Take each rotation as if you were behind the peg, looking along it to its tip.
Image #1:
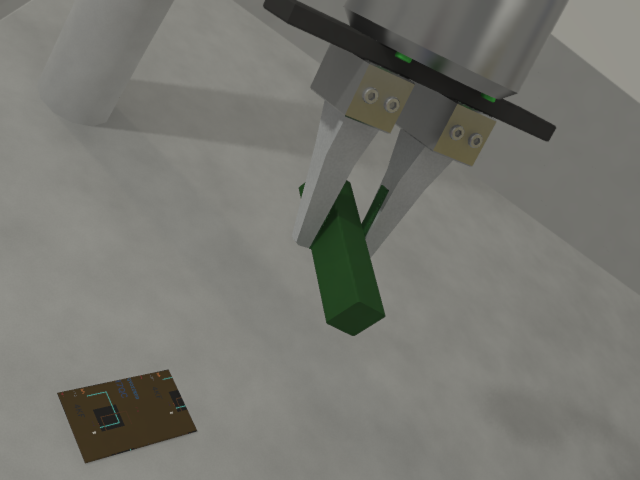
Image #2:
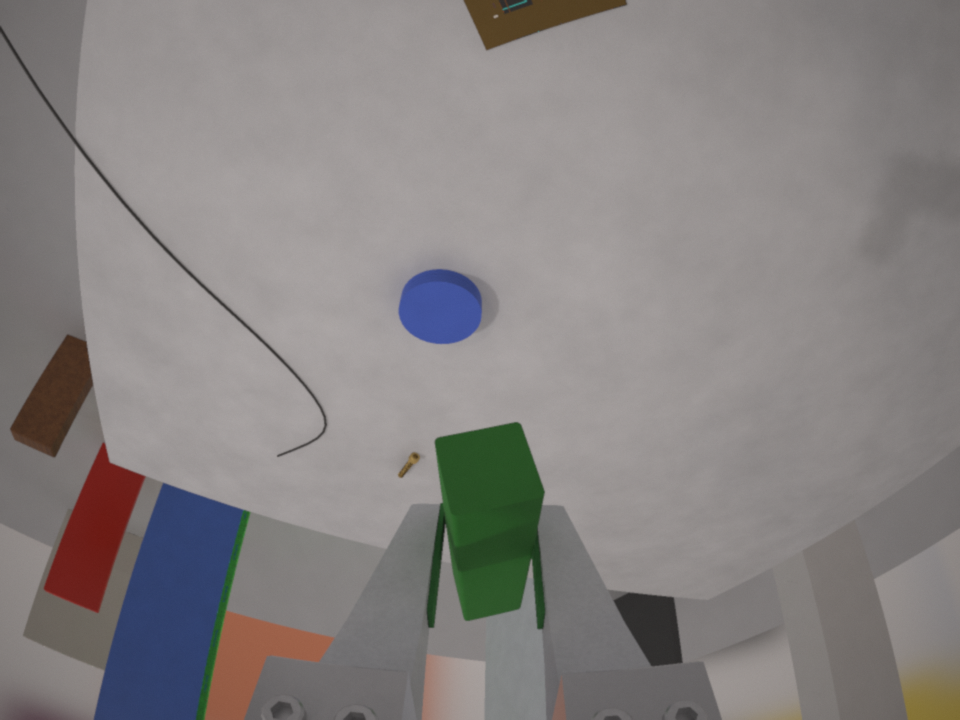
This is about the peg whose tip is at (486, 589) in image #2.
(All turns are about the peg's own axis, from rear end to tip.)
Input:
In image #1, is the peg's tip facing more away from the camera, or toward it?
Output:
Toward
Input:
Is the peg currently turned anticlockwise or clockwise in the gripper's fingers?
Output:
Anticlockwise
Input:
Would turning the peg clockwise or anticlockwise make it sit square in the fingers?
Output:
Clockwise
